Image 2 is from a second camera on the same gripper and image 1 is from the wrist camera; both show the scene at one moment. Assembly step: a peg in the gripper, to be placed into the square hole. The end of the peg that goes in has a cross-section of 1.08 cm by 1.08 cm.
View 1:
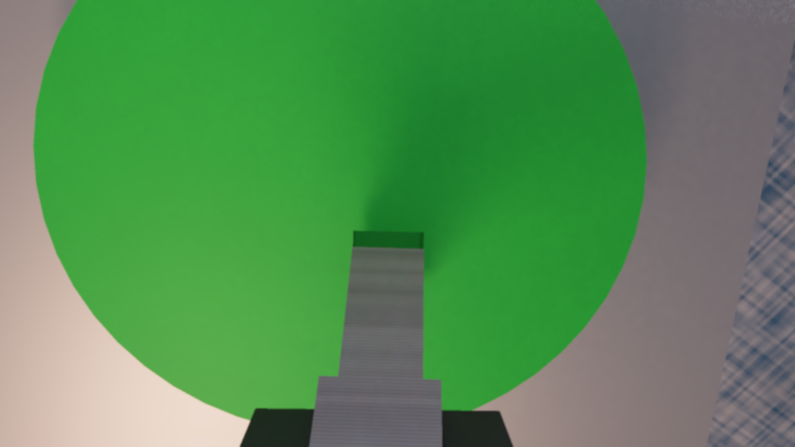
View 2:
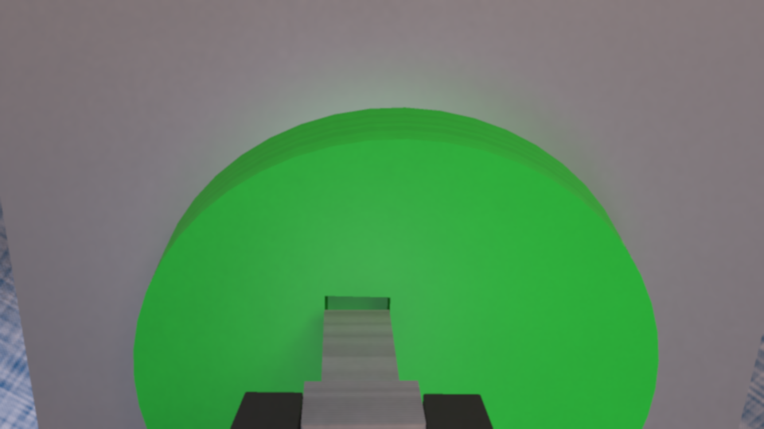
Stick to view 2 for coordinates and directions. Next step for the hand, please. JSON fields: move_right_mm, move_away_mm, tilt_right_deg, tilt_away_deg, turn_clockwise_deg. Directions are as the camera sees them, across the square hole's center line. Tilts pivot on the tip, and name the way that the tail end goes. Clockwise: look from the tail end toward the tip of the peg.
{"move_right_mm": 0.0, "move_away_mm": -0.1, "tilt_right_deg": -2, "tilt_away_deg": 9, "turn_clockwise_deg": 1}
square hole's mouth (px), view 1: (387, 262)
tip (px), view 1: (387, 276)
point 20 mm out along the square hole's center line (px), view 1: (387, 329)
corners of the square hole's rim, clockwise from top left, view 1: (353, 230), (424, 232), (421, 294), (352, 292)
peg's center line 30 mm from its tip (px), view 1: (379, 419)
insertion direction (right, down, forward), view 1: [-0.01, -0.44, 0.90]
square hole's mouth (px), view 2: (357, 324)
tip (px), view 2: (356, 339)
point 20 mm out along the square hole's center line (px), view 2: (355, 395)
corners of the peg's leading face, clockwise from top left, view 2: (324, 309), (389, 309), (388, 369), (324, 369)
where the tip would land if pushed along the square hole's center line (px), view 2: (357, 324)
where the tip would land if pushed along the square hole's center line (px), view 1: (387, 262)
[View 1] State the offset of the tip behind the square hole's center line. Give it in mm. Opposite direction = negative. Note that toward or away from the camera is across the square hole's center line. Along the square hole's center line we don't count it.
-0.1
